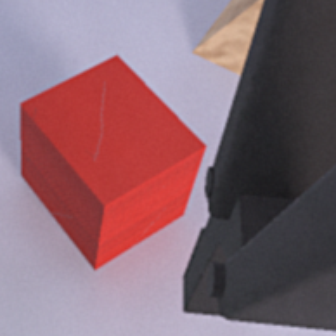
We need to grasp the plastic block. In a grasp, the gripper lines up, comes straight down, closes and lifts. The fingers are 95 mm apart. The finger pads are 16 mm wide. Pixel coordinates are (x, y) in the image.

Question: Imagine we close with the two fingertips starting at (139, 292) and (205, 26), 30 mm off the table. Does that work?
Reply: No
